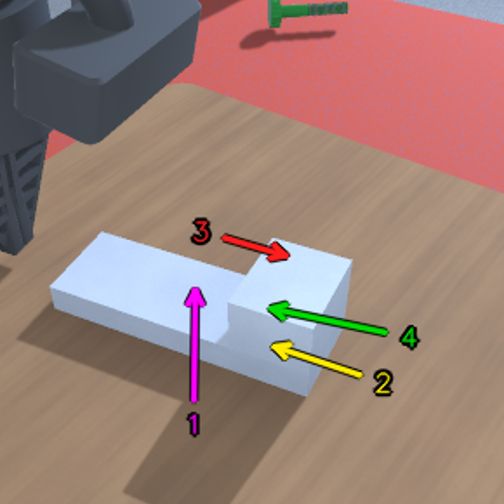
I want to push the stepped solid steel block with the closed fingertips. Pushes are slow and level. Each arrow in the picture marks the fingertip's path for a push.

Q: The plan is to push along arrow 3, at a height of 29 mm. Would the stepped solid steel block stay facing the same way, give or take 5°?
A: No
